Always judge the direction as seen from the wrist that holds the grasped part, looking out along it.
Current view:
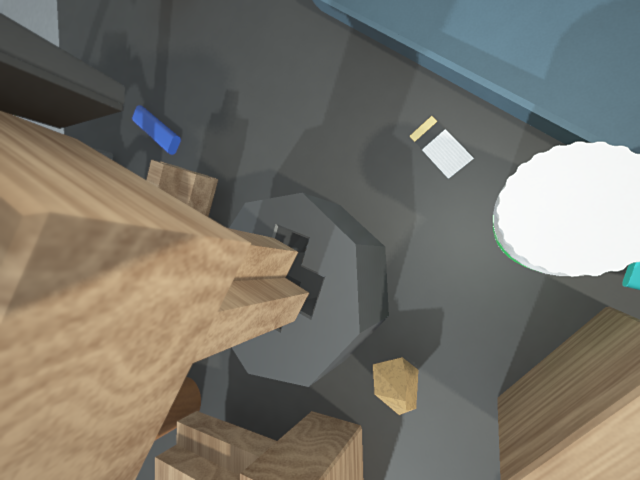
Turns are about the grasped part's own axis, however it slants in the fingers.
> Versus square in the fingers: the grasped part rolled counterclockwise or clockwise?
clockwise
